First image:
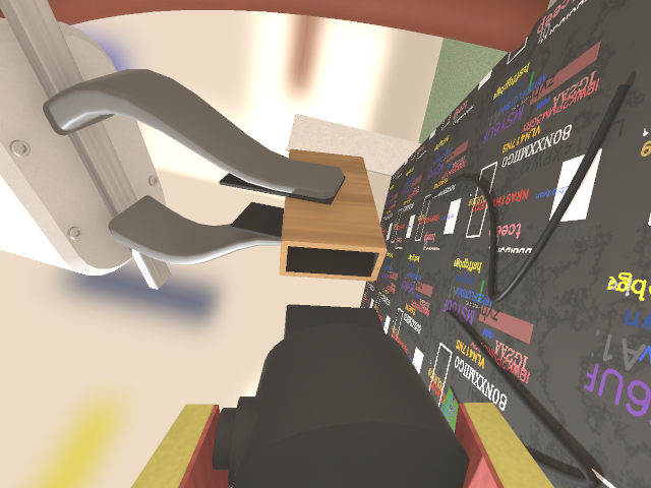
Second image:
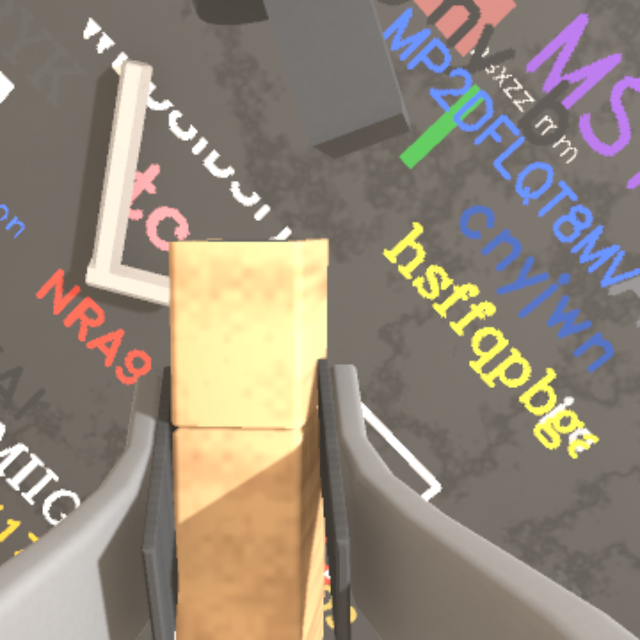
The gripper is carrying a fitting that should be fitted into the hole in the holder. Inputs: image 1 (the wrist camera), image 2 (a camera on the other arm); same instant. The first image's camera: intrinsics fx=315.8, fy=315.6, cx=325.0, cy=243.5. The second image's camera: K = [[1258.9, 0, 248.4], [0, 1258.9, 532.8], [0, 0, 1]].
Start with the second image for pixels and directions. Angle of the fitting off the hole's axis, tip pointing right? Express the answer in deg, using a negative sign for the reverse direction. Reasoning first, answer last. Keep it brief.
Tip at (365, 138)
10 mm back along its center line: (336, 46)
If it were straight, that would be at (366, 40)
The difference has a component of 30.2 px left
At about 9.36 px/mm, that's 30.2 / 9.36 = 3.2 mm
Its back end leans asin(3.2 / 10) = 19° that way, so its tip points right
Final answer: 19
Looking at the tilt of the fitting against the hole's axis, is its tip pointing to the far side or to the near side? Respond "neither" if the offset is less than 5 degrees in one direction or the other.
neither
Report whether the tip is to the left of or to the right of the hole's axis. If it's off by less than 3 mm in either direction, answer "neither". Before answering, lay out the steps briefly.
Tip at (365, 138), hole at (254, 240)
Gap along the axis ≈ 10.8 mm
Pushed straight in, it lands at (363, 239)
Its miss has a component of 108.6 px right
Scale that way ≈ 9.0 px/mm
Offset = 108.6 / 9.0 = 12.1 mm
Final answer: Right
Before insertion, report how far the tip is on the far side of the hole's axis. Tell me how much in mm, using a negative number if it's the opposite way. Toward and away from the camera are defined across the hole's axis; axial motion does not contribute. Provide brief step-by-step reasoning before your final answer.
The second image: tip at (365, 138), hole at (254, 240)
The first image: tip at (329, 320), hole at (331, 262)
Let g be the gap along the axis, d the offset away from the second image's camera, and s the offset to the right in the second image
s ≈ 12.1 mm
In the second image it looks 10.8 mm out along the axis: 1.0 g + 0.01 d = 10.8
In the first image it looks -1.8 mm across the axis (right is positive): 1.0 d - 0.1 s = -1.8
Solving: g = 10.8 mm, d = -0.6 mm
Final answer: -0.6
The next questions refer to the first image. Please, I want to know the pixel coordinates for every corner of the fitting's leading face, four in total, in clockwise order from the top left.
(288, 304), (373, 308), (367, 334), (286, 331)
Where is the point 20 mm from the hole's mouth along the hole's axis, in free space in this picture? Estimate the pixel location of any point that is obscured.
(336, 325)
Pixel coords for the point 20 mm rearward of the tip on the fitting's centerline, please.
(338, 377)
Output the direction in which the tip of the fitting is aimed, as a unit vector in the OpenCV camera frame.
[-0.09, -0.42, 0.90]
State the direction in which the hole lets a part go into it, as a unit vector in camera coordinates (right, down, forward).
[-0.04, -0.69, 0.72]
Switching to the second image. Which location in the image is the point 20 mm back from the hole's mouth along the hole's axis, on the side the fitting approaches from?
(254, 49)
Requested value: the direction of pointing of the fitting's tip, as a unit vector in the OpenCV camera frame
[0.32, 0.93, 0.17]
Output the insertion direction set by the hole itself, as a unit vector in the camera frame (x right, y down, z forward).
[0.00, 0.97, 0.24]
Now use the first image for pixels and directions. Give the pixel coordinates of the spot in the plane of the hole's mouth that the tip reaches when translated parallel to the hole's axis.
(327, 289)
